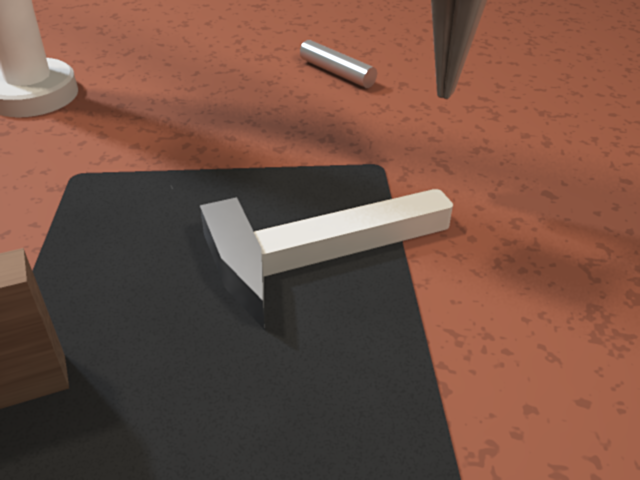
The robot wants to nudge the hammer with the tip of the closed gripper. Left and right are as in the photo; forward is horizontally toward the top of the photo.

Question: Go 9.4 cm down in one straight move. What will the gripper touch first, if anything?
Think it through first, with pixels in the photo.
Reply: Path of the gripper's tip: (445, 95) to (431, 195)
Height above the table: 8.6 cm to -0.8 cm
After 8.6 cm, a finger hits the table at (429, 184).
Answer: The table
